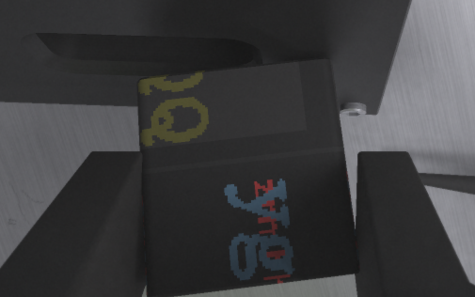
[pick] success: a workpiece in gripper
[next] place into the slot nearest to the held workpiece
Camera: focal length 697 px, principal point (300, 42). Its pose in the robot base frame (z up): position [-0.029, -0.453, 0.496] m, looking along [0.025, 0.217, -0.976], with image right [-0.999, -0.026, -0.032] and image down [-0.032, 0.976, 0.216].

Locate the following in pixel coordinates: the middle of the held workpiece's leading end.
(236, 75)

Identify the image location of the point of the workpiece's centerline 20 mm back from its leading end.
(247, 194)

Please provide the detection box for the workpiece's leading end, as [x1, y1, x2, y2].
[137, 56, 329, 92]

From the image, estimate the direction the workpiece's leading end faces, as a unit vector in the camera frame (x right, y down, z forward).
[-0.12, -0.94, 0.31]

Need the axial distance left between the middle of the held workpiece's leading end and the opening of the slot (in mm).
3

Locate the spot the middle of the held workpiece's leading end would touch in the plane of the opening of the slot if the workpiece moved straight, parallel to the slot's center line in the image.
(237, 58)

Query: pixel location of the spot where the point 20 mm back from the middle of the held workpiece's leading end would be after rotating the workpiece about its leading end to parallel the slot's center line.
(226, 194)

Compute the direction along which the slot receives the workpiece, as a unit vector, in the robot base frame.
[0.00, -0.81, -0.59]

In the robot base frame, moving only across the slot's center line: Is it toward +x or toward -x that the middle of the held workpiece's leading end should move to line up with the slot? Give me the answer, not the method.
+x

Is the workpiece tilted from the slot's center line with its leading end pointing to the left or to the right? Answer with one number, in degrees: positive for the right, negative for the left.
-10

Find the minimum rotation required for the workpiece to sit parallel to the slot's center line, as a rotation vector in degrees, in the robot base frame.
[5, 5, -7]

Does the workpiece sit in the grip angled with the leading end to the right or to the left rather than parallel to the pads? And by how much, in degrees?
7° left

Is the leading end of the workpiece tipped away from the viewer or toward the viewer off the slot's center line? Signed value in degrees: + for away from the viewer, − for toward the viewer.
-4

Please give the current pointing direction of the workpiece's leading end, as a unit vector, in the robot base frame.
[0.16, -0.85, -0.50]

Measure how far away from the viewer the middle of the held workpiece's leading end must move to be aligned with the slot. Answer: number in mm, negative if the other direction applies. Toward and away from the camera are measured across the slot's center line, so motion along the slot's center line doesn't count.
4

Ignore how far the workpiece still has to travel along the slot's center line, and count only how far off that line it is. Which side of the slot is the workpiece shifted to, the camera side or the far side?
The camera side, 4 mm.
